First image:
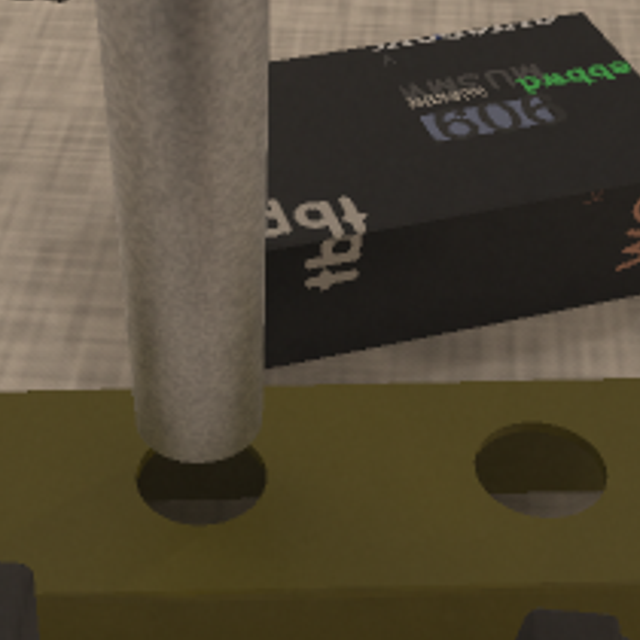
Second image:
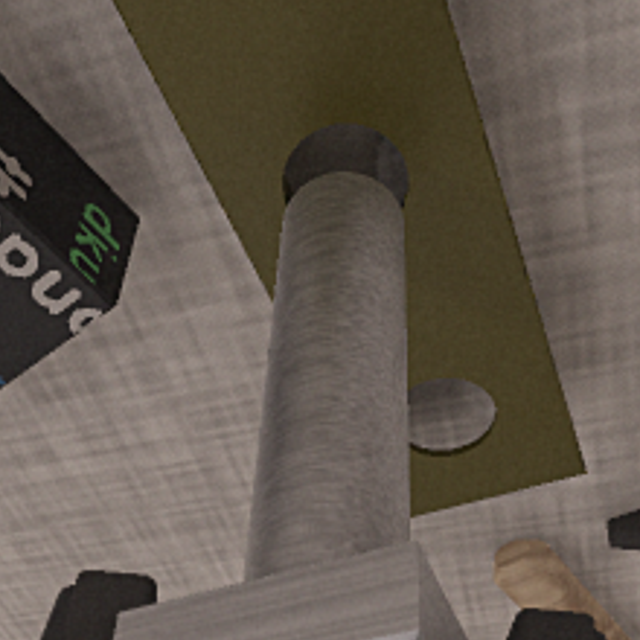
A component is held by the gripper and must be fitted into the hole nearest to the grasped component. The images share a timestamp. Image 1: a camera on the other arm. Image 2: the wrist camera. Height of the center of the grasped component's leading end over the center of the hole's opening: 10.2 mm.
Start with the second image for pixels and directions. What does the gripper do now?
It's lined up and straight, so slide it straight in.
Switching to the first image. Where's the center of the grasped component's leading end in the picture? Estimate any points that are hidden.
(199, 416)
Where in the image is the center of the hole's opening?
(201, 475)
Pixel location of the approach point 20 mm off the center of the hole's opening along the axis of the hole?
(196, 353)
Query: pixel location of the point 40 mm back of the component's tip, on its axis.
(186, 103)
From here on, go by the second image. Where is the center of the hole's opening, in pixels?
(345, 185)
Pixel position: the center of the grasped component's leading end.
(343, 229)
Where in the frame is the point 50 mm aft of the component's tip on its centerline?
(329, 526)
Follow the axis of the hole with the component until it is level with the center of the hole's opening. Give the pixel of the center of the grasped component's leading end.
(345, 185)
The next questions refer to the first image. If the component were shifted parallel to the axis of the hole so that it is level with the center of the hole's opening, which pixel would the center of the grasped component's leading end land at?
(201, 475)
